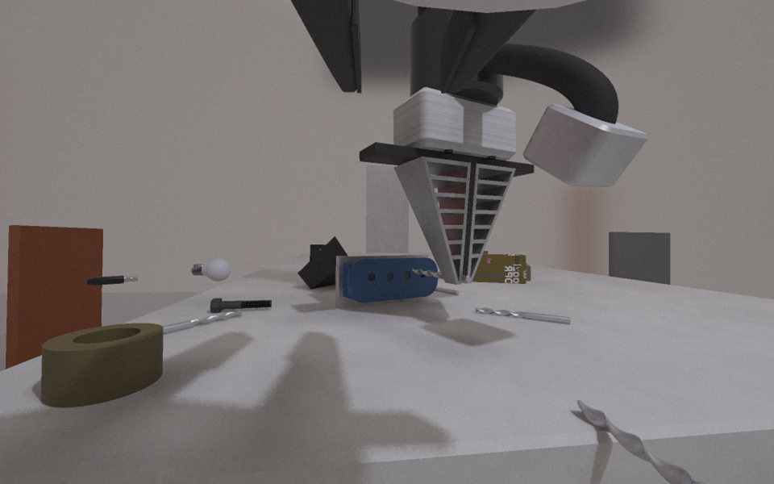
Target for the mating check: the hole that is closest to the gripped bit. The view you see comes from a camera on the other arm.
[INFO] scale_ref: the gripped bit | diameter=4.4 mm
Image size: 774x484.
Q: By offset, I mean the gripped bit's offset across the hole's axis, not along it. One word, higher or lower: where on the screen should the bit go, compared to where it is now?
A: lower
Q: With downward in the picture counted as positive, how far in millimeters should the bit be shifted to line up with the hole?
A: +4 mm
